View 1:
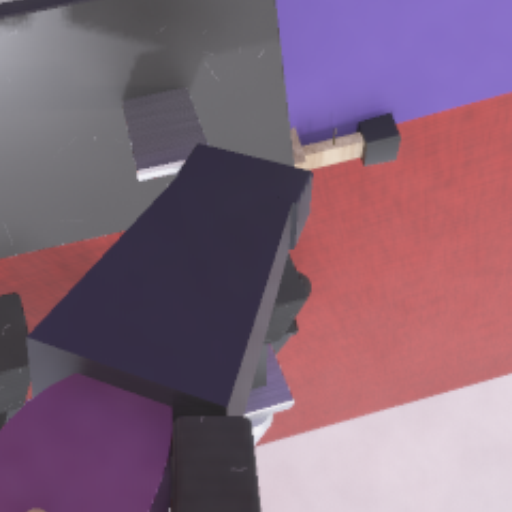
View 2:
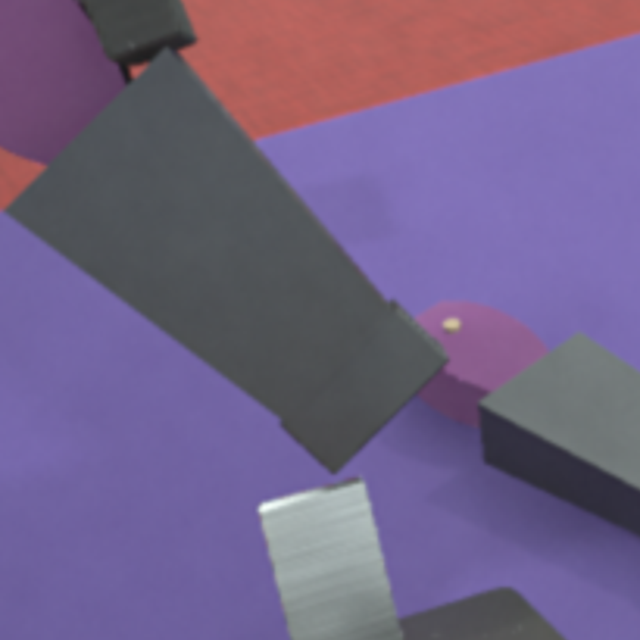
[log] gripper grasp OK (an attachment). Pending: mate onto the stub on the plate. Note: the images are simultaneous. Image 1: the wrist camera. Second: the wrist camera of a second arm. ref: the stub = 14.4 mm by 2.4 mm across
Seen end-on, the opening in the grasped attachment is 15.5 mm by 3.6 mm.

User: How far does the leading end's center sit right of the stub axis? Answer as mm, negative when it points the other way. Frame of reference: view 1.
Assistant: 12.8
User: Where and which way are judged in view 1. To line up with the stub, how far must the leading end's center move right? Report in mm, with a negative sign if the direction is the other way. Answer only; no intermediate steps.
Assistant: -12.8
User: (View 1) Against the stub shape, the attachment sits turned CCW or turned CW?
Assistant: CW
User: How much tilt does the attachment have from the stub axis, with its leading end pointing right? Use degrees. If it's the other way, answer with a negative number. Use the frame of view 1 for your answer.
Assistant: 32
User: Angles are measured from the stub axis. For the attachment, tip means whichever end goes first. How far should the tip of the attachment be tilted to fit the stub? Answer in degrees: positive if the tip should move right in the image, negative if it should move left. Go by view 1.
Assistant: -32°
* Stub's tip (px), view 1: [175, 169]
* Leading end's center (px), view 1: [252, 178]
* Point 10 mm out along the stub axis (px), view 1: [184, 200]
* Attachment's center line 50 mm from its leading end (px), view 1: [134, 391]
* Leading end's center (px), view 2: [390, 410]
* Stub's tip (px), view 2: [310, 490]
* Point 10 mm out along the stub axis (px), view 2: [292, 418]
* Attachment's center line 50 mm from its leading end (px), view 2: [114, 146]
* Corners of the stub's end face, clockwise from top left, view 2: [259, 503], [358, 474], [360, 477], [260, 506]
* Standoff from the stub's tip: 7.5 mm
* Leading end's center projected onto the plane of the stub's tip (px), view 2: [403, 463]
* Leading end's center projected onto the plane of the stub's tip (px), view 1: [243, 155]
